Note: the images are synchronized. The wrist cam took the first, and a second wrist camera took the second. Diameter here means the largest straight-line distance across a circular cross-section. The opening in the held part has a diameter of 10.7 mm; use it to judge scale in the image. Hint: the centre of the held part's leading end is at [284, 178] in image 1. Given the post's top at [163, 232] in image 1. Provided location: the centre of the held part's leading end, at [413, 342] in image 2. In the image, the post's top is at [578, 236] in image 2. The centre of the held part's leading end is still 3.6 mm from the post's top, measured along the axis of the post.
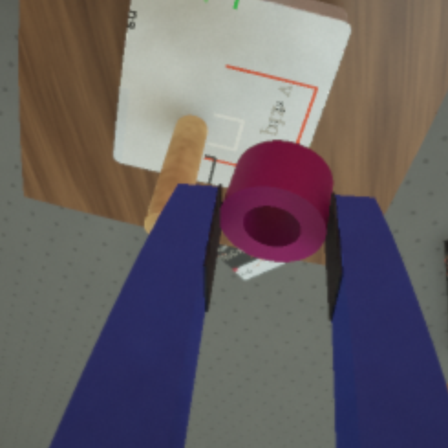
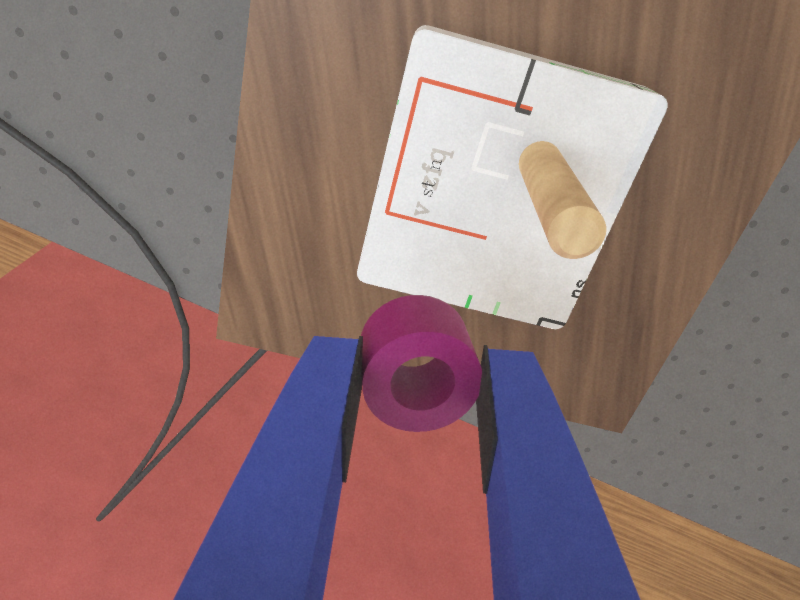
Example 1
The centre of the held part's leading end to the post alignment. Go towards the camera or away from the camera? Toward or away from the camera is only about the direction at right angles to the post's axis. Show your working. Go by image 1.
Image 1: leading end at [284, 178], post at [163, 232]
Image 2: leading end at [413, 342], post at [578, 236]
Let g be the gap along the axis, d the offset away from image 1's camera, and s the offset to the right in image 1
s ≈ 23.6 mm
In image 1 it looks -16.1 mm out along the axis: 0.73 g + 0.68 d - 0.09 s = -16.1
In image 2 it looks 3.7 mm out along the axis: 0.46 g - 0.66 d - 0.6 s = 3.7
Solving: g = 3.7 mm, d = -24.5 mm
Answer: away
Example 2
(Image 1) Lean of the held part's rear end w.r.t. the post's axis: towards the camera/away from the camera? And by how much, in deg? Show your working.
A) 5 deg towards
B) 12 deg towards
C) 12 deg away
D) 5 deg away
Leading end at [284, 178]
10 mm back along its center line: [274, 214]
If it were straight, that would be at [283, 213]
The difference has a component of 3.1 px away from the camera
At about 4.05 px/mm, that's 3.1 / 4.05 = 0.8 mm
Its rear end leans asin(0.8 / 10) = 5° that way, so its leading end points towards the camera
Answer: D
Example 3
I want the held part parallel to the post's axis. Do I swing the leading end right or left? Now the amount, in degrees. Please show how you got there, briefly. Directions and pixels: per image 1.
Leading end at [284, 178]
10 mm back along its center line: [274, 214]
If it were straight, that would be at [283, 213]
The difference has a component of 7.5 px left
At about 5.41 px/mm, that's 7.5 / 5.41 = 1.4 mm
Its rear end leans asin(1.4 / 10) = 8° that way, so its leading end points right
Answer: left, 8 deg
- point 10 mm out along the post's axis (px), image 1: [155, 264]
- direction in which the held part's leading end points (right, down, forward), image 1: [0.21, -0.62, 0.76]
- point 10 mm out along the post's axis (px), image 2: [592, 263]
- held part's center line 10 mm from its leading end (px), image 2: [420, 373]
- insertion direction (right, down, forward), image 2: [0.06, -0.50, 0.86]
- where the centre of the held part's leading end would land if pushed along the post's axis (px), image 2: [414, 331]
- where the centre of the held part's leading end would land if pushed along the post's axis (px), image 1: [284, 167]
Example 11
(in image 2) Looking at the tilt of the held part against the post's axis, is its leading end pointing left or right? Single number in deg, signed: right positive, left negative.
-9
